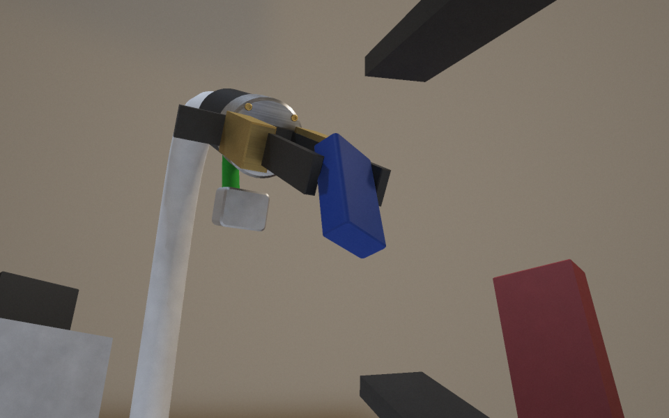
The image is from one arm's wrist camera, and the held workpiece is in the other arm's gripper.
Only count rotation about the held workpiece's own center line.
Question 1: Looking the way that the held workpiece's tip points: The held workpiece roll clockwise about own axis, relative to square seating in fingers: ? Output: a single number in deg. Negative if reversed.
-24

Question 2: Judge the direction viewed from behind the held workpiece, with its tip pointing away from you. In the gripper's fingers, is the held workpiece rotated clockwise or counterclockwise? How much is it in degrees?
24° counterclockwise
